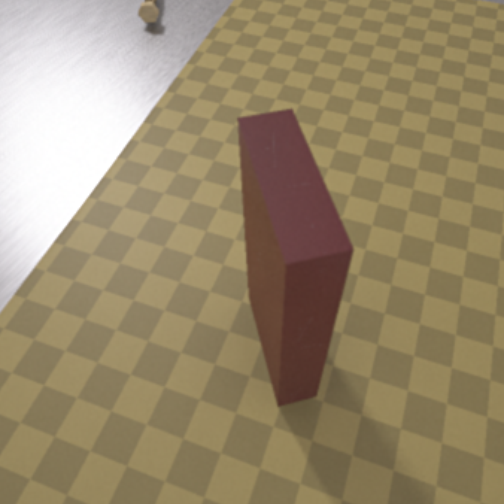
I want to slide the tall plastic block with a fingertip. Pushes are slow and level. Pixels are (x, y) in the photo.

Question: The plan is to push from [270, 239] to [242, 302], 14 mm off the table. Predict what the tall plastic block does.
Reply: It slides, and turns counterclockwise by about 30° (seen from above).
